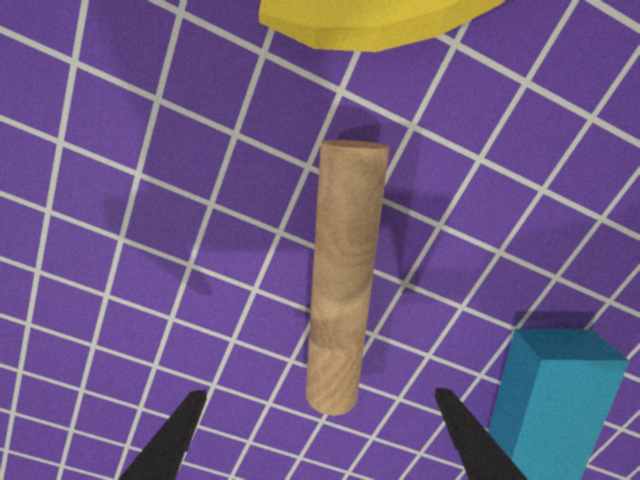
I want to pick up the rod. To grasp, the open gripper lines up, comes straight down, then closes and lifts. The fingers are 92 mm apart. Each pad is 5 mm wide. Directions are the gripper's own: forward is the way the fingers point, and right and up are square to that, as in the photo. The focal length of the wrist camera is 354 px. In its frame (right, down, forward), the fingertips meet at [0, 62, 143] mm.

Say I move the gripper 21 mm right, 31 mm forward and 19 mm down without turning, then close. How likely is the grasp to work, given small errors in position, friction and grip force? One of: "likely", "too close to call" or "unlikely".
likely

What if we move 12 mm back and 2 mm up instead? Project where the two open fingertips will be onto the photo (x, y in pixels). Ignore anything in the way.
[196, 414] and [445, 412]

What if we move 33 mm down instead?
[215, 452] and [426, 450]

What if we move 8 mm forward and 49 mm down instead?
[224, 459] and [418, 458]

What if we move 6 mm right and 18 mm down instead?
[226, 425] and [444, 423]

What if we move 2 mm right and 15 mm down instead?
[216, 420] and [436, 419]

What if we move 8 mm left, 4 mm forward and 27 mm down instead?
[199, 434] and [407, 432]

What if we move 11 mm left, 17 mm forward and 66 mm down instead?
[210, 466] and [388, 464]
